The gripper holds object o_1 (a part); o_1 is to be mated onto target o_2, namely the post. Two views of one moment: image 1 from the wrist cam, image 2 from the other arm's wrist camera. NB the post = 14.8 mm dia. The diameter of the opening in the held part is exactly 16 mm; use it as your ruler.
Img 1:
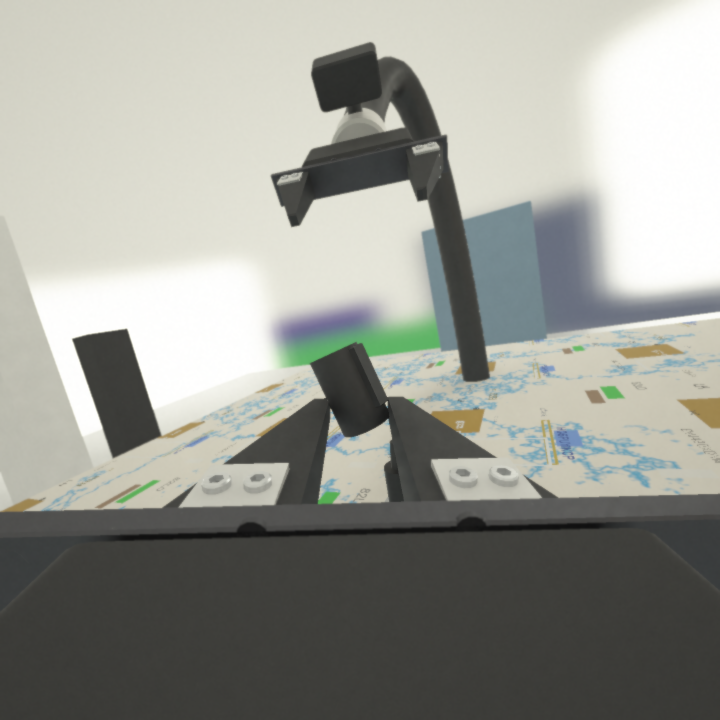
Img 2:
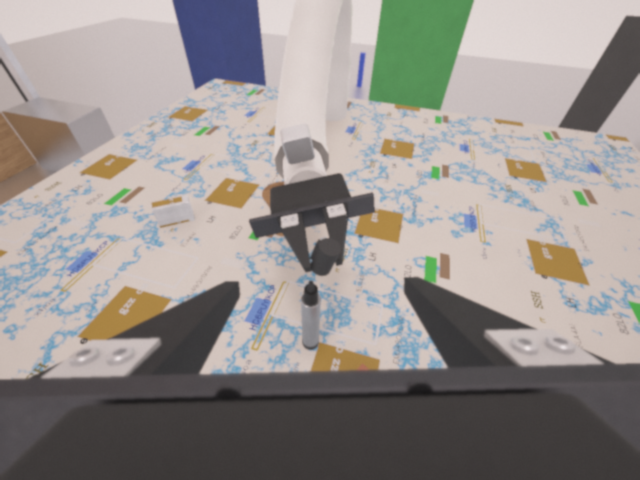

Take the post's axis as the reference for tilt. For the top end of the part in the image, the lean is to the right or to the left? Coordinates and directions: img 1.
left

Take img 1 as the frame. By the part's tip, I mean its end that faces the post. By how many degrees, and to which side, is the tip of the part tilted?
13.1° to the right

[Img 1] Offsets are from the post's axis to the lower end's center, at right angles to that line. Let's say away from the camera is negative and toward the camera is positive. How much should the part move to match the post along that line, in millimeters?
-7 mm

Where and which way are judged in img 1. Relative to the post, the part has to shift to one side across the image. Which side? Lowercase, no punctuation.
right

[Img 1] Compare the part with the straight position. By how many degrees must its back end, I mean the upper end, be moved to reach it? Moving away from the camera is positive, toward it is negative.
-6.1°

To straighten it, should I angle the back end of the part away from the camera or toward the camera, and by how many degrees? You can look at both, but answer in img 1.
Toward the camera, 6.1 degrees
